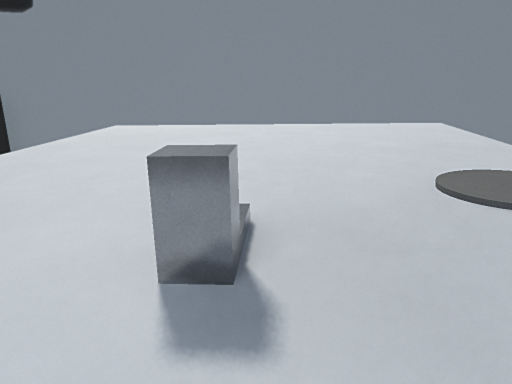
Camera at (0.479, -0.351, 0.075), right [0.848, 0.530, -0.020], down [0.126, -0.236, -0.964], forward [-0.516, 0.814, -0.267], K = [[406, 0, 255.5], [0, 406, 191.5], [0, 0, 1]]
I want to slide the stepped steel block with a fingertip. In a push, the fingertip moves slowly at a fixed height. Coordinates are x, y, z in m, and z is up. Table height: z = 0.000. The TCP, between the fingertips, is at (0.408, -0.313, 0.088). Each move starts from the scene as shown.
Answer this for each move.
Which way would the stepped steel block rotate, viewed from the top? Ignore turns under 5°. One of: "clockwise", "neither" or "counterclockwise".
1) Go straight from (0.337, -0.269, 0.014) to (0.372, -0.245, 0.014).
counterclockwise
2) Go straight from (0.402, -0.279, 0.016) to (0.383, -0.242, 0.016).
neither
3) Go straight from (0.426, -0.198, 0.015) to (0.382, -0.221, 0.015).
neither
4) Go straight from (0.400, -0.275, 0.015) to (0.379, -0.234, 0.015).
neither
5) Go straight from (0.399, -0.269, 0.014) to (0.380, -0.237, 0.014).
neither
